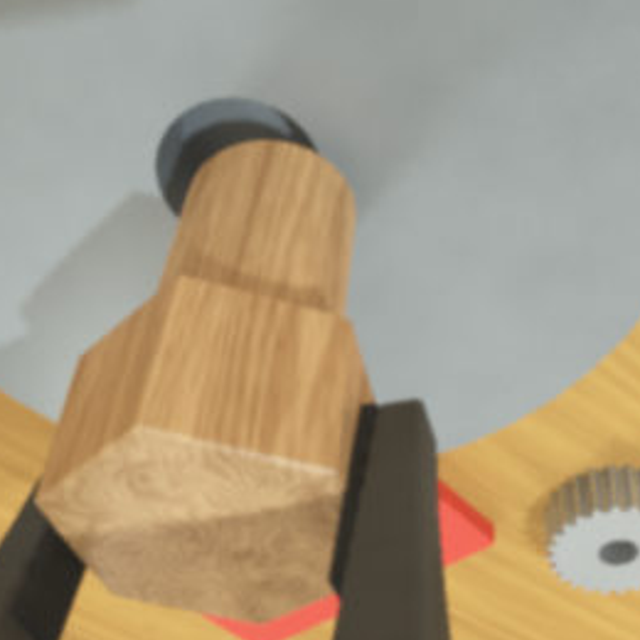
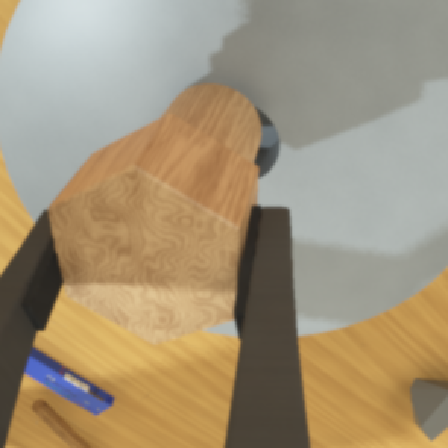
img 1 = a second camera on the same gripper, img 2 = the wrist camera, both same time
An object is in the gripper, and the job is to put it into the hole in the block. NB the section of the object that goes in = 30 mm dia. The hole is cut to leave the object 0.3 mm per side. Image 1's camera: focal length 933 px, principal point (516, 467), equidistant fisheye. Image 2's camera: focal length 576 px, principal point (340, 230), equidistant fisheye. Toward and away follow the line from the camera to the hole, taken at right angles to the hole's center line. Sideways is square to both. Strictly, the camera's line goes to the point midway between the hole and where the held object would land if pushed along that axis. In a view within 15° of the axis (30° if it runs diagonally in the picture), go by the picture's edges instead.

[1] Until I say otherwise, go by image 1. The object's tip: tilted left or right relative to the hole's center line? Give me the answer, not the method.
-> Left

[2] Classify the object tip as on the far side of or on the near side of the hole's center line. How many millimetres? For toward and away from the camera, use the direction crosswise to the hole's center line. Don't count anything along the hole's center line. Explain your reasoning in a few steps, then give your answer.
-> Image 1: tip at (271, 211), hole at (237, 175)
Image 2: tip at (212, 129), hole at (231, 143)
Let g be the gap along the axis, d the offset away from image 1's camera, and s the offset to the right in image 1
s ≈ 7.9 mm
In image 1 it looks 3.7 mm out along the axis: 0.54 g + 0.84 d - 0.04 s = 3.7
In image 2 it looks -2.3 mm out along the axis: 0.53 g - 0.81 d - 0.25 s = -2.3
Solving: g = 3.4 mm, d = 2.6 mm
Answer: Far side, 2.6 mm

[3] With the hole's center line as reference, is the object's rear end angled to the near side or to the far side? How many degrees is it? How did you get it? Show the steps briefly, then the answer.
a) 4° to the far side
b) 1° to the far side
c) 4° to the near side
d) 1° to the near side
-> If it were straight, the object would be seen about 34° from end-on
It's seen about 38° from end-on
Its rear end leans 38 - 34 = 4° to the far side, so its tip points to the near side
Answer: a
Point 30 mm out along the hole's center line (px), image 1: (196, 274)
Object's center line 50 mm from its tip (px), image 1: (226, 432)
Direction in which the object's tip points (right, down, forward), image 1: [-0.05, -0.80, 0.60]
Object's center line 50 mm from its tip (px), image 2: (166, 218)
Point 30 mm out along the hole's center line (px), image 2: (213, 200)
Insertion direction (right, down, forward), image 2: [0.01, -0.63, 0.78]
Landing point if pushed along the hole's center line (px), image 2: (214, 124)
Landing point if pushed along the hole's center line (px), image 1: (274, 201)
